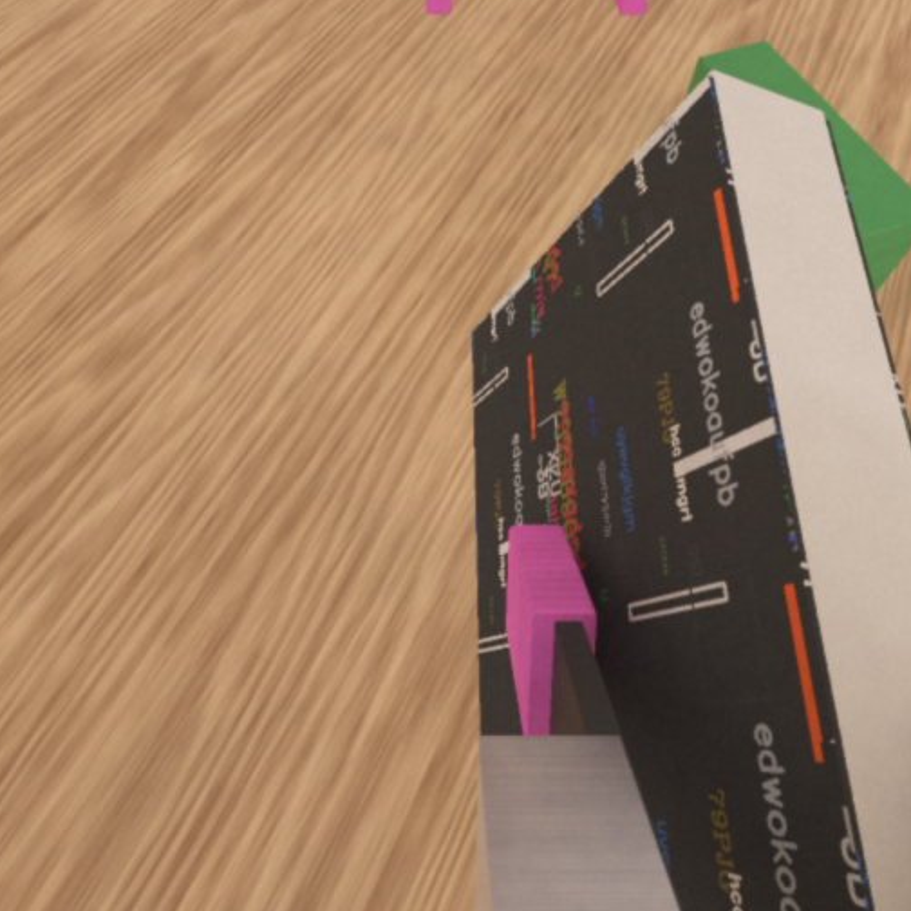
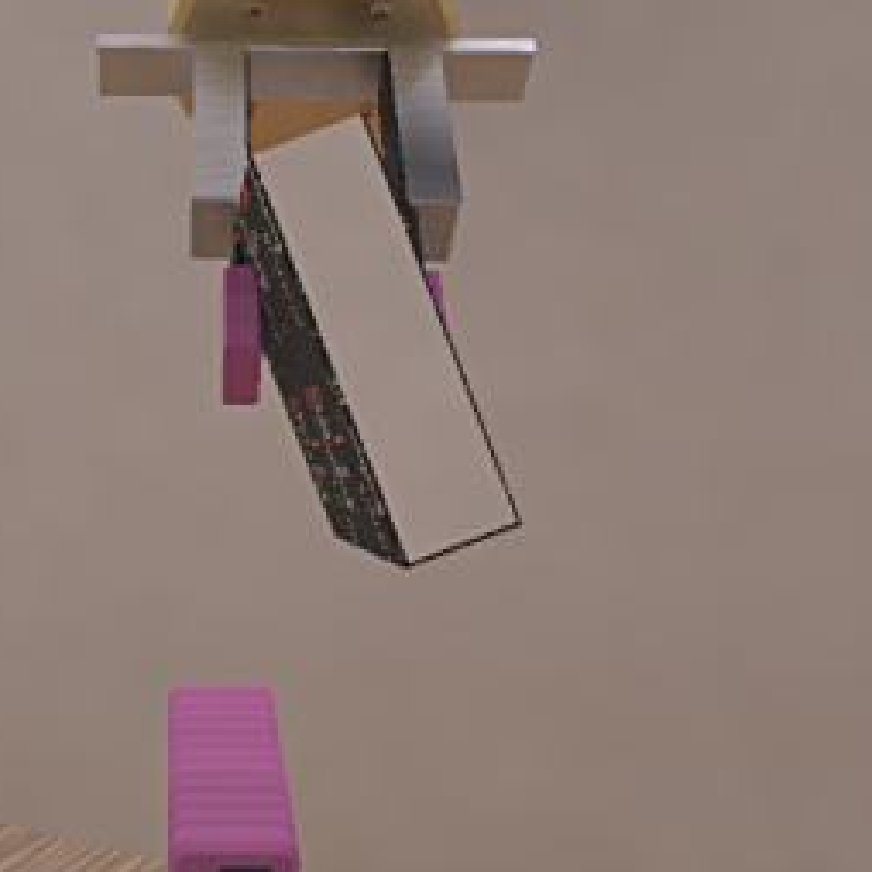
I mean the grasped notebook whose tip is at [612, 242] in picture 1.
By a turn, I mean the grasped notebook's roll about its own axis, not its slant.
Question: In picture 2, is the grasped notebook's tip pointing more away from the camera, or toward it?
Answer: toward
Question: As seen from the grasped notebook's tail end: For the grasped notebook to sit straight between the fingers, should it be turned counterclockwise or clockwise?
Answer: counterclockwise
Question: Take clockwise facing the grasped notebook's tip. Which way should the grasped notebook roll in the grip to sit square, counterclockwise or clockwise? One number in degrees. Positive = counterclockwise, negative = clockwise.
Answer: -22.0
